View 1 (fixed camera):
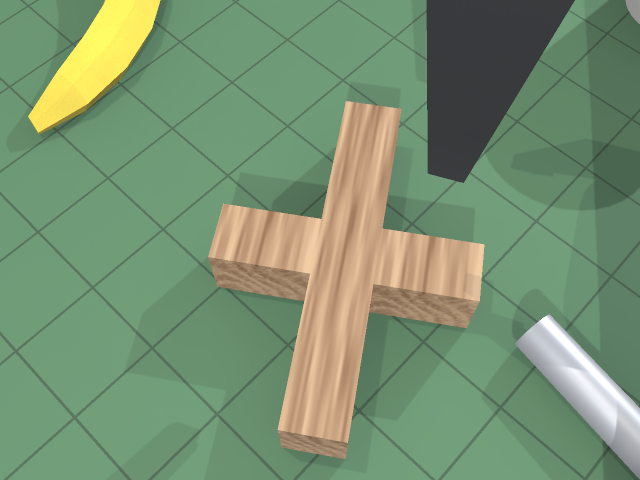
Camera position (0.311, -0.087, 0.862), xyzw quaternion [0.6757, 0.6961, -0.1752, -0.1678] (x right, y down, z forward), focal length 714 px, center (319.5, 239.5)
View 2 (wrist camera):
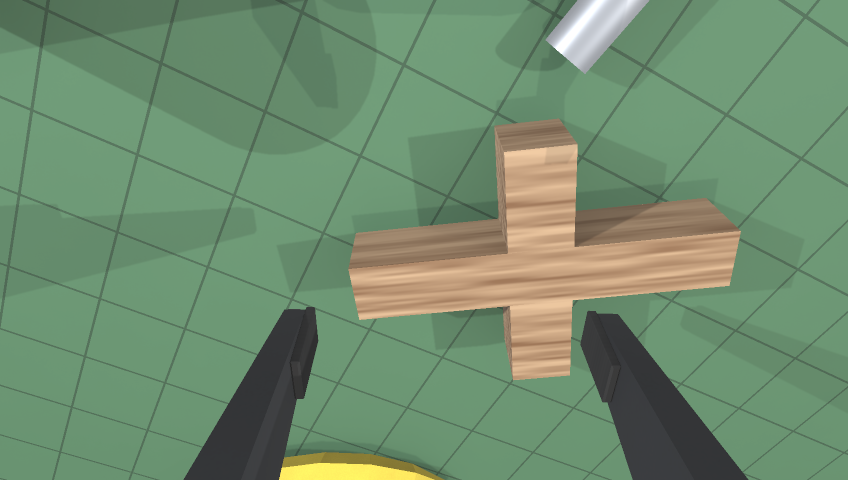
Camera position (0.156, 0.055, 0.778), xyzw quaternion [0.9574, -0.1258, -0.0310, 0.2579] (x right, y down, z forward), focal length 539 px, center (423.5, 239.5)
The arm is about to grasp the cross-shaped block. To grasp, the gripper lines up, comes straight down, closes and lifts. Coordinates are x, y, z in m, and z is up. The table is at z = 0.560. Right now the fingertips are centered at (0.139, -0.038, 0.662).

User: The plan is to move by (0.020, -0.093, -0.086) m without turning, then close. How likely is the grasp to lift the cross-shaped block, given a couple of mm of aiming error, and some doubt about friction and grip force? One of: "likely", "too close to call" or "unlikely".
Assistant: likely

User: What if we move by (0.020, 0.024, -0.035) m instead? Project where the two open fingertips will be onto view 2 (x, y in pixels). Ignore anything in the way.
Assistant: (371, 175) and (610, 179)

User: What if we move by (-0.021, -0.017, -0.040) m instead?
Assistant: (296, 300) and (499, 303)
